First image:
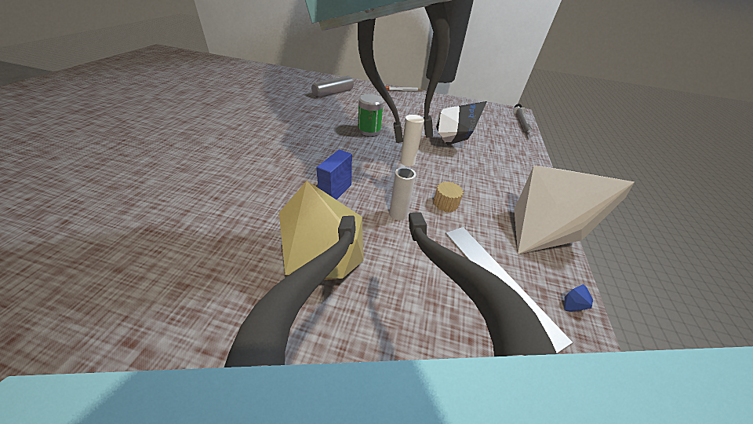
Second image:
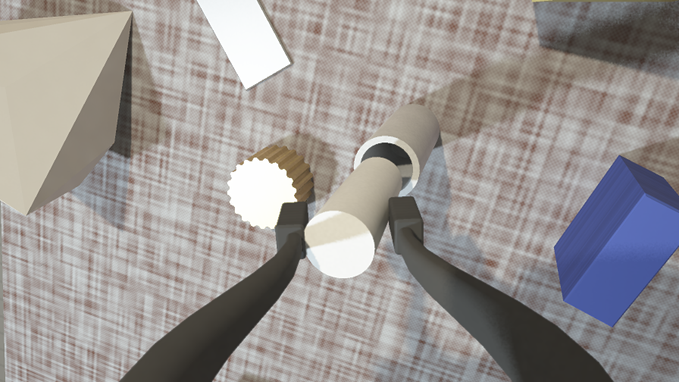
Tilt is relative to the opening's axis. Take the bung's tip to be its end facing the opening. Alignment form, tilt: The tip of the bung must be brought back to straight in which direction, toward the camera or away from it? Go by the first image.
The tip must be brought back 2° away from the camera.
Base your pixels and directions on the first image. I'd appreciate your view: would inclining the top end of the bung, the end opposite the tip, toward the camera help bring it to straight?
Yes
